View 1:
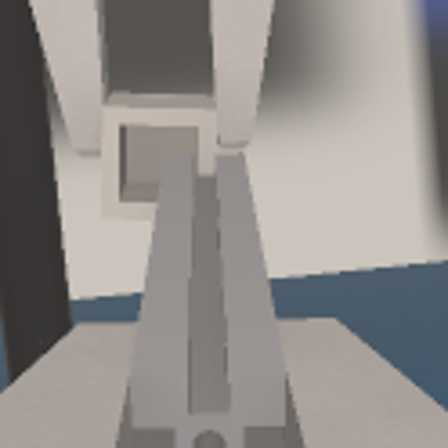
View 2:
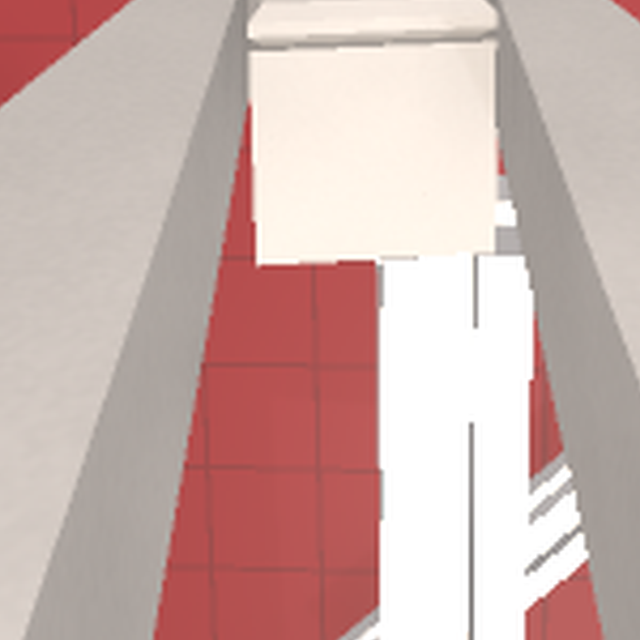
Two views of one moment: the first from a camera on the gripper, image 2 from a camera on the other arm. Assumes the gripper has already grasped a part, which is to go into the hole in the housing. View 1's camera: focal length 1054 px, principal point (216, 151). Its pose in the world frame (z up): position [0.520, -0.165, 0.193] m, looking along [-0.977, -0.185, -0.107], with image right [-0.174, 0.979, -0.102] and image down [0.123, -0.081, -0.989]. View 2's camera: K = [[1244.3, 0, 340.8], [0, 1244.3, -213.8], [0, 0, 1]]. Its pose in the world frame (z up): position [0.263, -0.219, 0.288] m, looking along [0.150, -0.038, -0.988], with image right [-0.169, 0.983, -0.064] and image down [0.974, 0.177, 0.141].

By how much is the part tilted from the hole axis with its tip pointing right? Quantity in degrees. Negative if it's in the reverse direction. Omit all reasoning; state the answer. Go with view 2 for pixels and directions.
0
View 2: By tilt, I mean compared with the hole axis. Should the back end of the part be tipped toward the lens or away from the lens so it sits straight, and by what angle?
Toward the lens, 2°
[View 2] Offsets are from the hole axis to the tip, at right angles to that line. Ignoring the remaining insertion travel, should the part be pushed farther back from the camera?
No.
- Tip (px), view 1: (205, 191)
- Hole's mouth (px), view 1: (158, 164)
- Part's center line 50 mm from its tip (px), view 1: (206, 276)
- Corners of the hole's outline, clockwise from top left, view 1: (119, 124), (199, 126), (197, 204), (119, 202)
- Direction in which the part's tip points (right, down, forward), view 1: [-0.01, -0.21, 0.98]
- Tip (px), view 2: (450, 214)
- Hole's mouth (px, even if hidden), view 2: (366, 196)
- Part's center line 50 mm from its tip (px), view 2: (447, 599)
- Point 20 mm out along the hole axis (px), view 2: (369, 370)
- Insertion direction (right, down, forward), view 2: [-0.02, -0.98, -0.20]
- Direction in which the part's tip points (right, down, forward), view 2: [-0.02, -0.97, -0.24]
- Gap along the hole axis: 5.0 mm
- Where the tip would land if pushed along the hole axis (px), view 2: (449, 171)
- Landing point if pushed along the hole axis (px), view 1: (205, 186)
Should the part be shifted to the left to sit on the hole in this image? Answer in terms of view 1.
Yes
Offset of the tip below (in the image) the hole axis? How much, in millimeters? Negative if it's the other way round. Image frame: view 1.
4.3
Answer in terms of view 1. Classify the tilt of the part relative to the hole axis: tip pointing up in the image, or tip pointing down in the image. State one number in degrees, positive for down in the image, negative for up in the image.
-2
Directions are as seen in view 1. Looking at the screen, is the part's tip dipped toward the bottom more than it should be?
No
